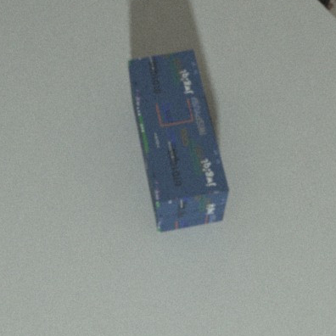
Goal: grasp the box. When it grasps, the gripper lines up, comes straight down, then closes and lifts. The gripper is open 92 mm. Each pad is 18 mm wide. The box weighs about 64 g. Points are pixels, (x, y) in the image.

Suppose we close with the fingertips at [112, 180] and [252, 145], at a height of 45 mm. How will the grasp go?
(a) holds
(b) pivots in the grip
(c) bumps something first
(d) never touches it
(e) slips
a
